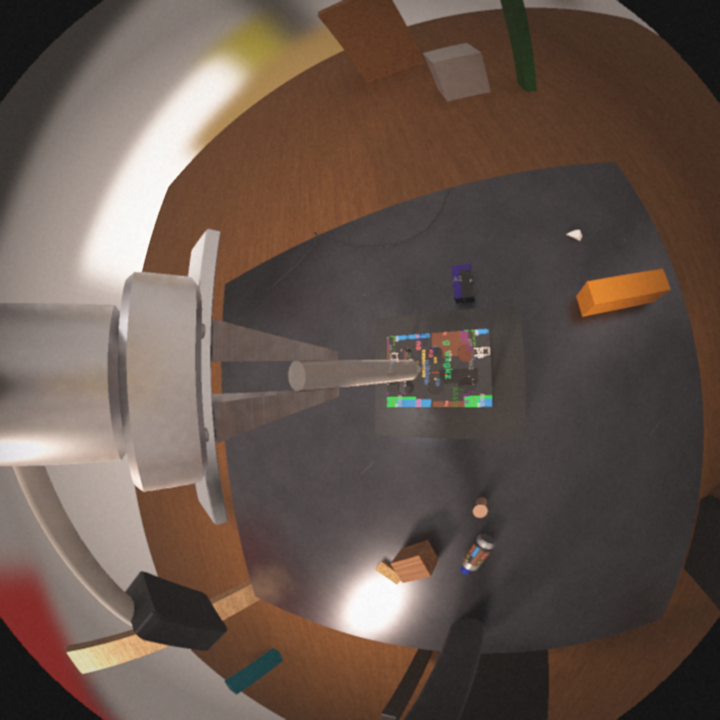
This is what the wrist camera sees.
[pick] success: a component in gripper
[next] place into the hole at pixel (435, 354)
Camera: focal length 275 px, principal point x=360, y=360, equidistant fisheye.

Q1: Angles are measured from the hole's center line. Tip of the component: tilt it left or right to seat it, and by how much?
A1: Left by 16°
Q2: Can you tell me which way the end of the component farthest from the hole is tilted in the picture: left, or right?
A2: Left
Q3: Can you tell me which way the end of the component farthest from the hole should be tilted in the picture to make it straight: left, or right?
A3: Right
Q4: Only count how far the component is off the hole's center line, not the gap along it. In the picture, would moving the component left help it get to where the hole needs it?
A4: No
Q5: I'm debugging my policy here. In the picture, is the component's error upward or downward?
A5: Downward
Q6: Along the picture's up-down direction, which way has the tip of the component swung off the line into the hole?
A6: Upward
